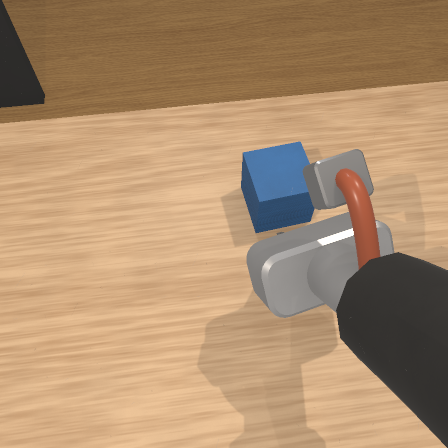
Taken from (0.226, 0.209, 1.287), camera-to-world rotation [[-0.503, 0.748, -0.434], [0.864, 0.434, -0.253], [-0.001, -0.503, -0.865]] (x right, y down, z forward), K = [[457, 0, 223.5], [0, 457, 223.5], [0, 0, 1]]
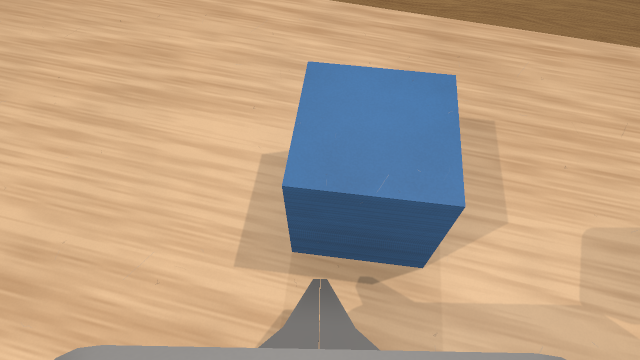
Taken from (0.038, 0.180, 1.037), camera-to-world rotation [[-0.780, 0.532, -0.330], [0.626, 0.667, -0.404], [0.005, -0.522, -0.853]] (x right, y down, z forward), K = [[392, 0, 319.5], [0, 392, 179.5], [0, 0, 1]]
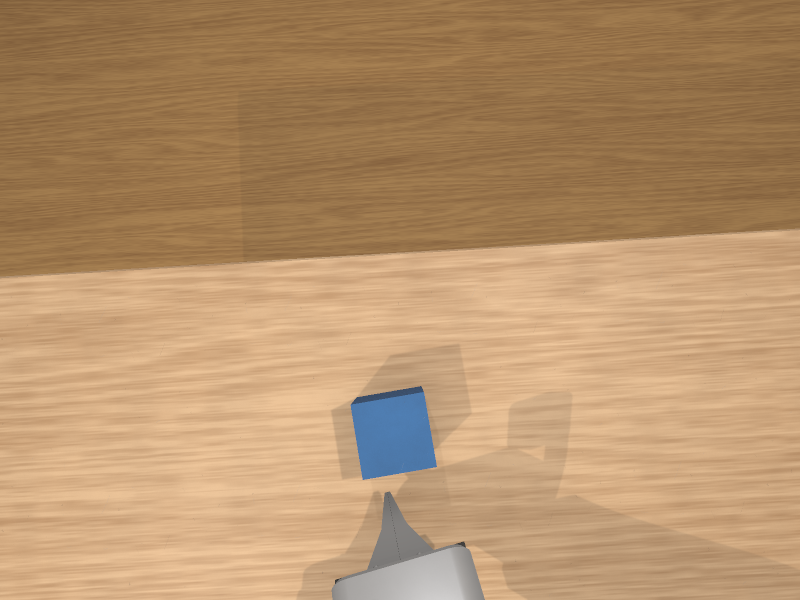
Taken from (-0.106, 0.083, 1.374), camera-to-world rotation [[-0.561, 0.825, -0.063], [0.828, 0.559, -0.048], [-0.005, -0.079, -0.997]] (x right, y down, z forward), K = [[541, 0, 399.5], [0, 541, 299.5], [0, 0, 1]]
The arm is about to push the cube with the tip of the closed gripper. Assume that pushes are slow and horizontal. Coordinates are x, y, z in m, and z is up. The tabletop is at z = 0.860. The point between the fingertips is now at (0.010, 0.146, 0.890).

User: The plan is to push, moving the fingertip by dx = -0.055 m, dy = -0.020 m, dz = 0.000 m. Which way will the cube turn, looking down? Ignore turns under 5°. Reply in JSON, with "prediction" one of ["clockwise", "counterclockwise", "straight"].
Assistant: {"prediction": "counterclockwise"}

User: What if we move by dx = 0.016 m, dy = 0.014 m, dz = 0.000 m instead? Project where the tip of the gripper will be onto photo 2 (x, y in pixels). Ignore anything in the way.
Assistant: (309, 342)
